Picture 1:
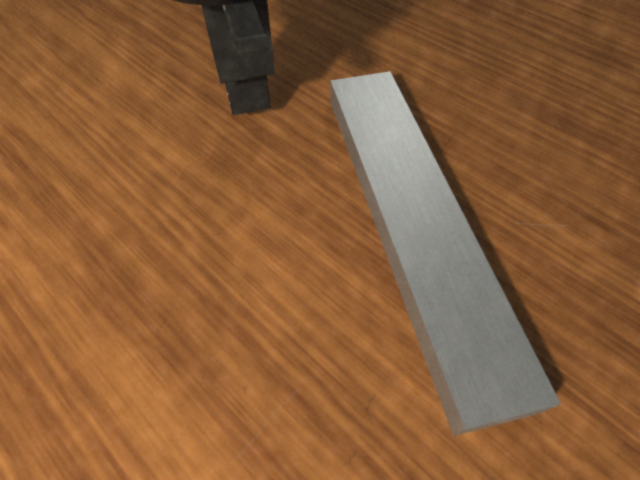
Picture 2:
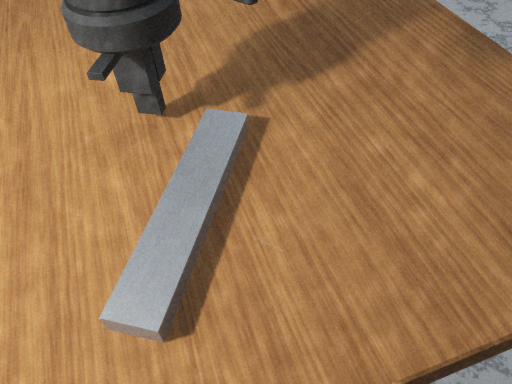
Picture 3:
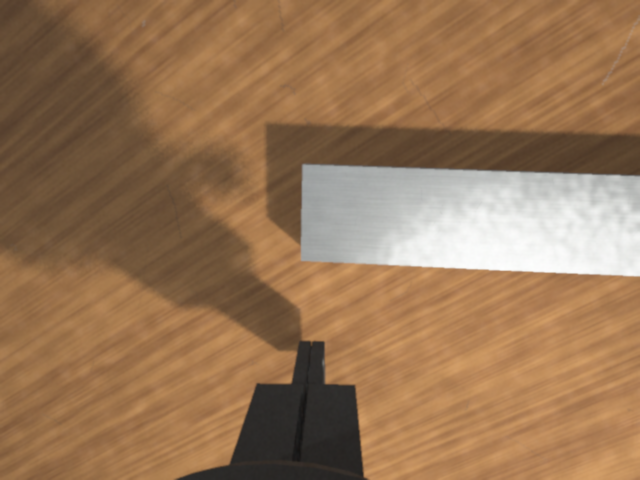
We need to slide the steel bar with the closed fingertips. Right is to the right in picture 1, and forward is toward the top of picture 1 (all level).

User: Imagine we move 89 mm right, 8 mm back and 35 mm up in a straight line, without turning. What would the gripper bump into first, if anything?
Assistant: Nothing
